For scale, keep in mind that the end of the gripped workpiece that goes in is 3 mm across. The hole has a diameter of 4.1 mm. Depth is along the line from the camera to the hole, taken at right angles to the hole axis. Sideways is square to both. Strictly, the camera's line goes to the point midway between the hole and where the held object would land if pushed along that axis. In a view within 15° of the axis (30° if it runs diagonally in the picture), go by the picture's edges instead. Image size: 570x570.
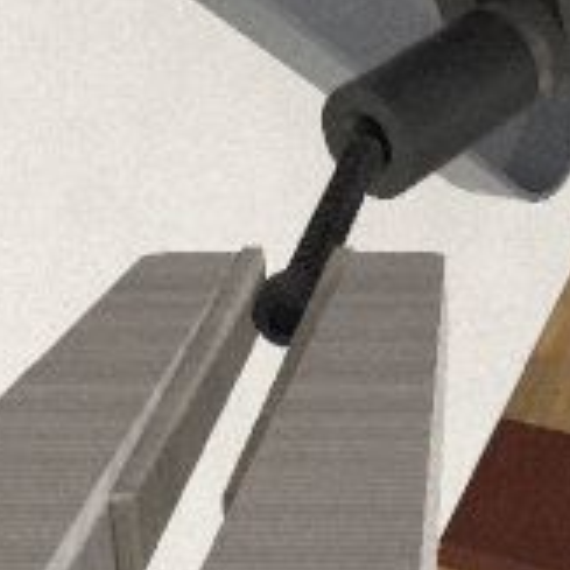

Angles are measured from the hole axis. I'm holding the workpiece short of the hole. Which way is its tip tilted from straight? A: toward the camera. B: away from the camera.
B
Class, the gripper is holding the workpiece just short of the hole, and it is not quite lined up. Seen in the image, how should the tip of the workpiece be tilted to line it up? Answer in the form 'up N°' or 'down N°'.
down 16°
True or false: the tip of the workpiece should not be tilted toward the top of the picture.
True
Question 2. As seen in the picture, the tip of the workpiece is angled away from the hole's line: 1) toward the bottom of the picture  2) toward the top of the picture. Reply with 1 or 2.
2
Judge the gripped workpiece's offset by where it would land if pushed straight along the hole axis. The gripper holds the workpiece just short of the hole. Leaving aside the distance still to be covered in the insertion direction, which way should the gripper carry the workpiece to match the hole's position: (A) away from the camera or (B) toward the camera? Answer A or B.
A
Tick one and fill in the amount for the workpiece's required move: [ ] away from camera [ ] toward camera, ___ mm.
Away from camera, 3.5 mm
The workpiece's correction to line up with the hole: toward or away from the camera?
Away
